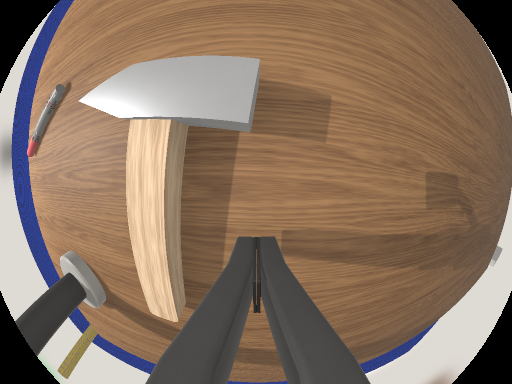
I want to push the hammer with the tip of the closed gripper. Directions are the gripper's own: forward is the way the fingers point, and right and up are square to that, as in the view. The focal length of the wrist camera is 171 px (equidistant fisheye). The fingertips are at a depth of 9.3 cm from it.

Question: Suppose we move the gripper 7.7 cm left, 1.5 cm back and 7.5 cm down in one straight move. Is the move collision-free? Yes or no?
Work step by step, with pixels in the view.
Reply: Path of the gripper's tip: (256, 252) to (164, 326)
Height above the table: 1.9 cm to 3.5 cm
Nothing is in the way.
Answer: Yes
